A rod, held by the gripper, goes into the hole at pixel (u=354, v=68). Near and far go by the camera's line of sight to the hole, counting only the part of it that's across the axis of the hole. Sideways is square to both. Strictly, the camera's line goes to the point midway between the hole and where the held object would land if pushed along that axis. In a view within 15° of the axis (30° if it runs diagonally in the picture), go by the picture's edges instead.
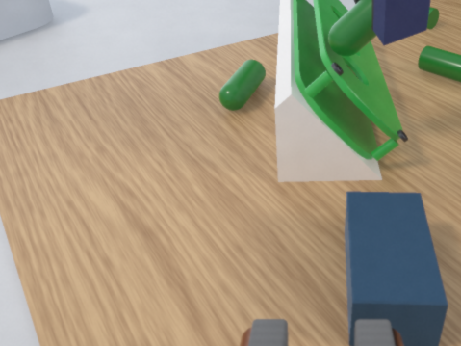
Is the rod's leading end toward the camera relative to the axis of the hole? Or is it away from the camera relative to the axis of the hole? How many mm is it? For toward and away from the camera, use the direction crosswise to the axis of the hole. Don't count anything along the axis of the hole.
Unclear from this view: somewhere between 23 mm toward and 12 mm toward. A closer look or another angle would help.
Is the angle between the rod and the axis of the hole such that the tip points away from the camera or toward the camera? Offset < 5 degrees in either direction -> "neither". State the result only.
neither
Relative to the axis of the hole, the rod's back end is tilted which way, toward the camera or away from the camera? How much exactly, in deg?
0 degrees
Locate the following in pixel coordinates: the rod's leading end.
[333, 49]
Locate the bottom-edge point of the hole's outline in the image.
[366, 82]
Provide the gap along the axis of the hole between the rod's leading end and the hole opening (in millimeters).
1 mm
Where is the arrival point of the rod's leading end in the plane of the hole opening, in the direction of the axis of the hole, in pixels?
[330, 51]
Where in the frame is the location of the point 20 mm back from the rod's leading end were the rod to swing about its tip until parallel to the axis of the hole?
[368, 18]
